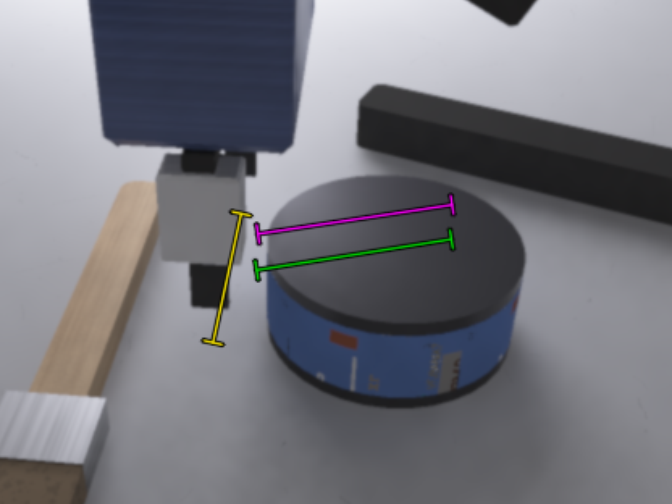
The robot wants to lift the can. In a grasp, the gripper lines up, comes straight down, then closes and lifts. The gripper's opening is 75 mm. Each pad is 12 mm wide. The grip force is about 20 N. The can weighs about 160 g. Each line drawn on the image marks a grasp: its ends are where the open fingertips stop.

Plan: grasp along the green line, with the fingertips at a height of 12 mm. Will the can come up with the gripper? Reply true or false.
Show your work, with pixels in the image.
Open fingertips: [256, 270] and [451, 239]
Way in: a finger hits the can at [471, 194].
Answer: false
